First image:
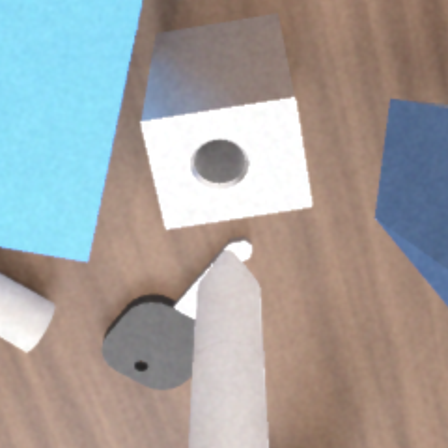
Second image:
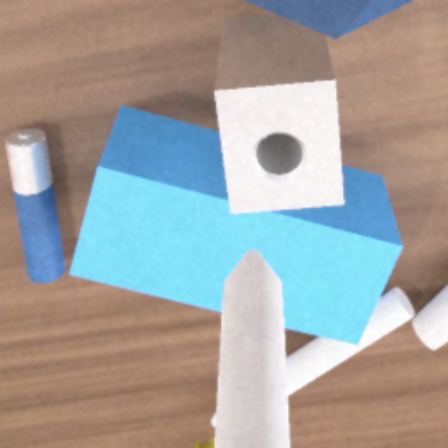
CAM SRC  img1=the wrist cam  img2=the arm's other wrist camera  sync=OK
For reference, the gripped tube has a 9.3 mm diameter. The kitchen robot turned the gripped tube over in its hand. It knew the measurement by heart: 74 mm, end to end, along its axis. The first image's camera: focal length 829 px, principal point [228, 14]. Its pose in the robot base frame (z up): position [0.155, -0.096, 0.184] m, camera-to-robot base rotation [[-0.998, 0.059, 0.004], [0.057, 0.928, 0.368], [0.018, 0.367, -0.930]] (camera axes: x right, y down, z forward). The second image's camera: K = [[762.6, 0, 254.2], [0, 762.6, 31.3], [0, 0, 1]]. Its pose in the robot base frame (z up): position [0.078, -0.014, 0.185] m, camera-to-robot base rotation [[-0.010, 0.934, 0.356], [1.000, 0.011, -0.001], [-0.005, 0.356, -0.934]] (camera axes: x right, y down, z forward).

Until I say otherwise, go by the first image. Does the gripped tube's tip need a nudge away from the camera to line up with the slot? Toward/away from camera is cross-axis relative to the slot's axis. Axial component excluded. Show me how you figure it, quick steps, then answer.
The first image: leading end at [228, 255], slot at [219, 164]
The second image: leading end at [252, 255], slot at [279, 156]
Let g be the gap along the axis, d the offset away from the first image's camera, and s the offset to the right in the first image
s ≈ 1.2 mm
In the first image it looks 13.9 mm out along the axis: 0.53 g + 0.85 d - 0.01 s = 13.9
In the second image it looks -5.2 mm across the axis (right is positive): 0.99 d + 0.1 s = -5.2
Solving: g = 34.9 mm, d = -5.4 mm
So: yes
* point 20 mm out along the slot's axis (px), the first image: [220, 226]
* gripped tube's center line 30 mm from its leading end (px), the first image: [228, 416]
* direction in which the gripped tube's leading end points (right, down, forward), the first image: [0.00, -0.37, 0.93]
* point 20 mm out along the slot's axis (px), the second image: [281, 211]
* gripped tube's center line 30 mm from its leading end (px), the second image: [252, 403]
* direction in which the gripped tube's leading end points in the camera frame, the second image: [0.00, -0.37, 0.93]
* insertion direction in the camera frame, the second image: [0.01, -0.36, 0.93]
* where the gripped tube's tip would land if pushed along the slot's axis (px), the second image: [254, 150]
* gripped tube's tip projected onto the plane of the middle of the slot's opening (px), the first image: [225, 140]
